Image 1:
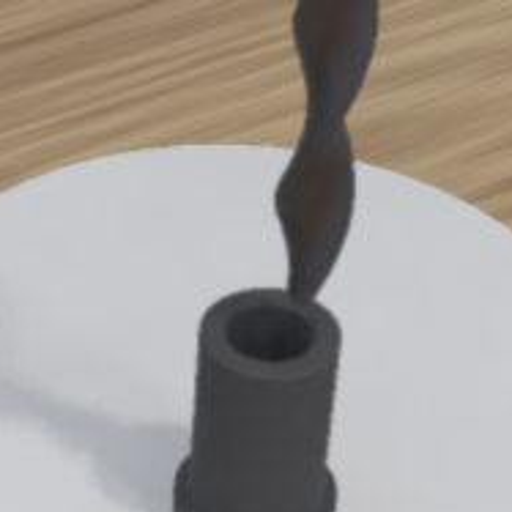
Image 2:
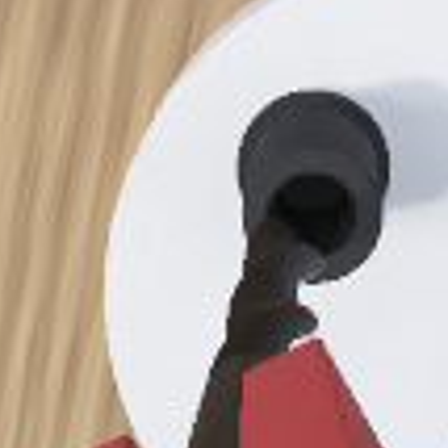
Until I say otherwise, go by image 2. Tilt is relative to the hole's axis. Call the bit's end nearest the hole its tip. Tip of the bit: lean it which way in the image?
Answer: Left
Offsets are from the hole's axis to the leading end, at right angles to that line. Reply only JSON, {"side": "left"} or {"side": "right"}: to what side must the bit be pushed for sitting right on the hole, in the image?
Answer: {"side": "right"}
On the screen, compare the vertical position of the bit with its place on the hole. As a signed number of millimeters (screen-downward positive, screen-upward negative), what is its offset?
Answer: +1.9 mm
